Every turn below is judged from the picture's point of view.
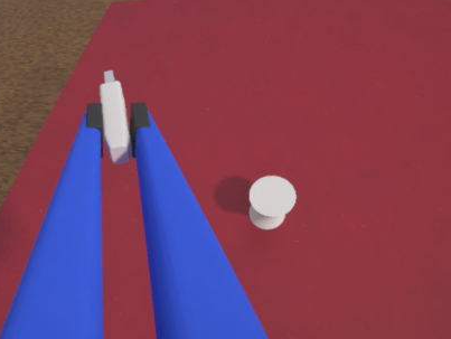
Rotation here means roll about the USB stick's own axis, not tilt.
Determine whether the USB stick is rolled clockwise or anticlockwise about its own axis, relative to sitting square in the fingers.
anticlockwise
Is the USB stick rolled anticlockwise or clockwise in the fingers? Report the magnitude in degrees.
anticlockwise, 12°
